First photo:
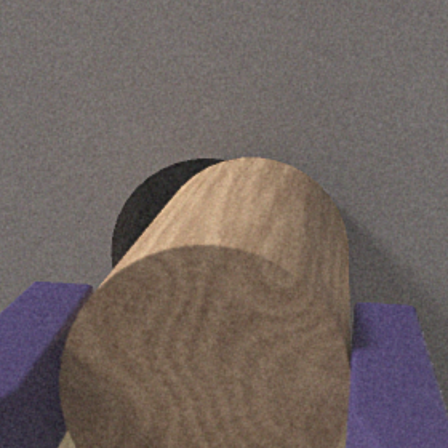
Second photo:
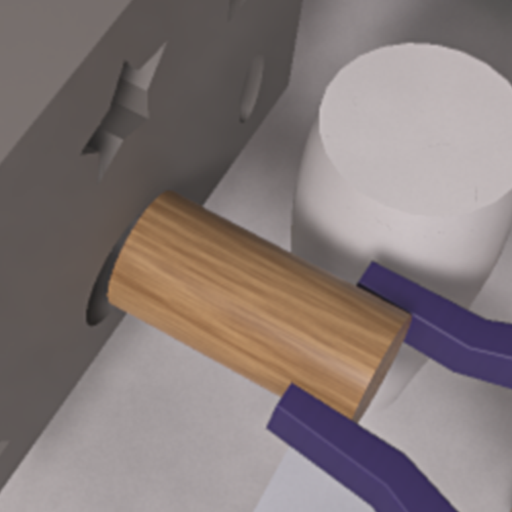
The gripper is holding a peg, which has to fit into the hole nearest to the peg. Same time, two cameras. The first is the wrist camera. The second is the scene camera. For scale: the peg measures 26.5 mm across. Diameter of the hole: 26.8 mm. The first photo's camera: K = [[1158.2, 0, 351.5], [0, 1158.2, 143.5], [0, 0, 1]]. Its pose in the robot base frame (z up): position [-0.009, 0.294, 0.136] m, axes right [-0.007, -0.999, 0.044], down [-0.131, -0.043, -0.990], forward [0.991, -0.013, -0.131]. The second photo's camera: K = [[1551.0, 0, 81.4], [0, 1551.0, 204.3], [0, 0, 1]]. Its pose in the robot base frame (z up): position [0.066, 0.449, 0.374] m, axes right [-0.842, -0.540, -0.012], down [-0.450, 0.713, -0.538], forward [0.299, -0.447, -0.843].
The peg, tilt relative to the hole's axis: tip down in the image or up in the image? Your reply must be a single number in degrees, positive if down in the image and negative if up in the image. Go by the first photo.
0
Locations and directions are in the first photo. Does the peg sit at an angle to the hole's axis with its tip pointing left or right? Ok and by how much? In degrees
0 degrees
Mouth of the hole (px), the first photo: (207, 253)
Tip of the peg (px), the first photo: (252, 252)
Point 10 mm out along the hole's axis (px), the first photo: (198, 271)
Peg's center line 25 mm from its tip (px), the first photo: (235, 301)
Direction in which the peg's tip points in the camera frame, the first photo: [-0.01, -0.13, 0.99]
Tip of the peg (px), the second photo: (142, 247)
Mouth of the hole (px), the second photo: (120, 268)
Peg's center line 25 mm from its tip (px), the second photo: (248, 304)
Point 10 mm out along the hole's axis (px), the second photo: (162, 291)
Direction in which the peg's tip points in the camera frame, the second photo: [-0.84, -0.45, 0.30]
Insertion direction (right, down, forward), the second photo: [-0.84, -0.45, 0.30]
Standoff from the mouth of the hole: 1.2 mm
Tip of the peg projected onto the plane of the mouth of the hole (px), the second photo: (136, 244)
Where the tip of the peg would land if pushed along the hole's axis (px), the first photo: (253, 250)
